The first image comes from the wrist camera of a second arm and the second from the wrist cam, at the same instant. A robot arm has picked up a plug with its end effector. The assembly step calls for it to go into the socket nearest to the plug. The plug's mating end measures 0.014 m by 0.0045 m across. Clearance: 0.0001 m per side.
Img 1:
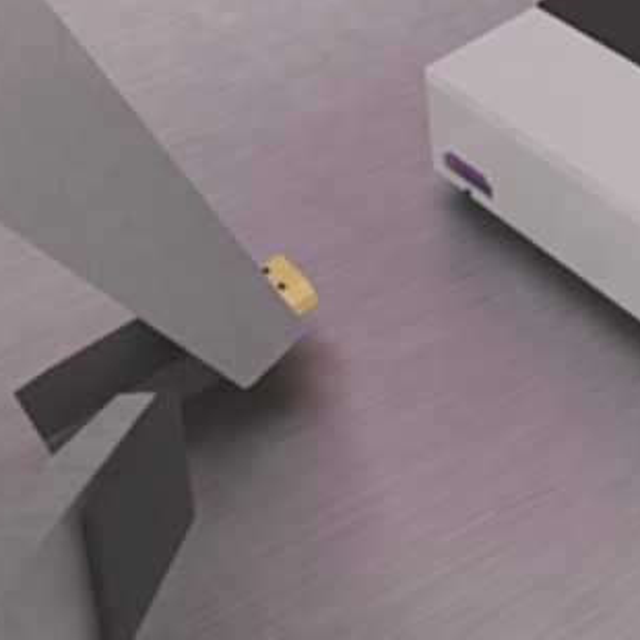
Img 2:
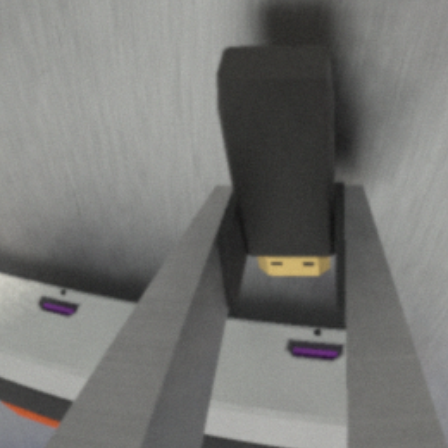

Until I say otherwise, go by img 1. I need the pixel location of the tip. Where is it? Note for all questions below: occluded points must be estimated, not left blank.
[297, 275]
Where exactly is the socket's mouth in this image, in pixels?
[467, 173]
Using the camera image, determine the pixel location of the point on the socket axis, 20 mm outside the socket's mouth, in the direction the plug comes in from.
[390, 222]
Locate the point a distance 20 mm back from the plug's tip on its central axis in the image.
[199, 334]
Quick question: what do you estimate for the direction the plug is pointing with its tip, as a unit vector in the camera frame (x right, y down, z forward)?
[0.75, -0.47, 0.46]
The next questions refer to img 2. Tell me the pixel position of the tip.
[294, 267]
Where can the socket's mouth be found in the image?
[314, 350]
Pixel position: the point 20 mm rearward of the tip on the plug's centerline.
[287, 201]
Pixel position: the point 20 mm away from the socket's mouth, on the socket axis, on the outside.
[303, 314]
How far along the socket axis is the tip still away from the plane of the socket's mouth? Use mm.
40.8 mm
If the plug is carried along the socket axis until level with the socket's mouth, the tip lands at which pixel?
[319, 350]
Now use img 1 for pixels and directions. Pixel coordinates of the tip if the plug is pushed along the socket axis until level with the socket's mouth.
[463, 170]
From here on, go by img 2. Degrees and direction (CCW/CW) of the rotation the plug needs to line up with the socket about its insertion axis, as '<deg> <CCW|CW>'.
8 CW
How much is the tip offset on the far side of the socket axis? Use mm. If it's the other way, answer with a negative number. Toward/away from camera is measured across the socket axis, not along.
-0.5
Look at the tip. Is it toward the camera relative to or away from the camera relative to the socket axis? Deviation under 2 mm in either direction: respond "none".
none
